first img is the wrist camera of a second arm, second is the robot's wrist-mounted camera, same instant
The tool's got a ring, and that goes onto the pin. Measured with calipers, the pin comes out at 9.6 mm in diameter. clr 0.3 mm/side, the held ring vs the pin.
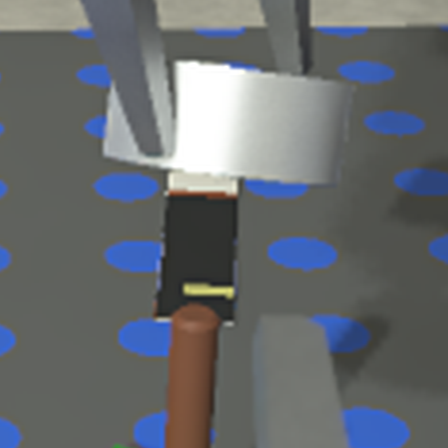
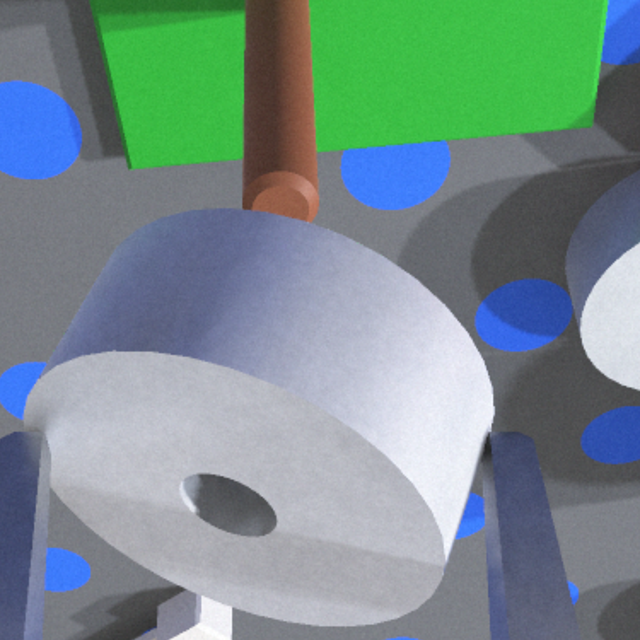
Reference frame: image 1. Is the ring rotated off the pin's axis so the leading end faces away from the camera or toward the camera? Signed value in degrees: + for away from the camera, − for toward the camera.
-21
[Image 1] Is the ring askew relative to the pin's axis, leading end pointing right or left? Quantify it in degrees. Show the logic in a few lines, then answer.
Leading end at (219, 169)
10 mm back along its center line: (227, 114)
If it were straight, that would be at (223, 118)
The difference has a component of 4.3 px right
At about 5.55 px/mm, that's 4.3 / 5.55 = 0.8 mm
Its back end leans asin(0.8 / 10) = 5° that way, so its leading end points left
Final answer: left, 5 degrees
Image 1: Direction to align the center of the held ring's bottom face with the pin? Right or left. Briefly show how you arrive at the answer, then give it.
Leading end at (219, 169), pin at (195, 313)
Gap along the axis ≈ 31.7 mm
Pushed straight on, it lands at (210, 320)
Its miss has a component of 14.8 px right
Scale that way ≈ 5.17 px/mm
Offset = 14.8 / 5.17 = 2.9 mm
Final answer: left
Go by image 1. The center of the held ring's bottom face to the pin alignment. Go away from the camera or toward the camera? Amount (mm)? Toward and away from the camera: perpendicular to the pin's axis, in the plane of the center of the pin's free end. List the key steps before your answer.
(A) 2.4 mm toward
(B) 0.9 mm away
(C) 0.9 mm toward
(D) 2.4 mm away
Image 1: leading end at (219, 169), pin at (195, 313)
Image 2: leading end at (290, 368), pin at (280, 210)
Let g be the gap along the axis, d the offset away from image 1's camera, and s the offset to the right in image 1
s ≈ 2.9 mm
In image 1 it looks 26.6 mm out along the axis: 0.88 g + 0.48 d = 26.6
In image 2 it looks 0.7 mm across the axis (right is positive): -0.87 d - 0.49 s = 0.7
Solving: g = 31.6 mm, d = -2.4 mm
Final answer: D
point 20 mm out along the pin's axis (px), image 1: (201, 220)
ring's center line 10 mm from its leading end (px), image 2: (256, 442)
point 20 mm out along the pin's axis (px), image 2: (282, 319)
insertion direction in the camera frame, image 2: [0.00, -0.78, 0.62]
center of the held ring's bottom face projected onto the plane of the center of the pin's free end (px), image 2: (286, 185)
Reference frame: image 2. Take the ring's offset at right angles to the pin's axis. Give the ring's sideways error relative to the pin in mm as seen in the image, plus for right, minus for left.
+0.7 mm
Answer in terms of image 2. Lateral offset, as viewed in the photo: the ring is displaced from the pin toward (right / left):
Right
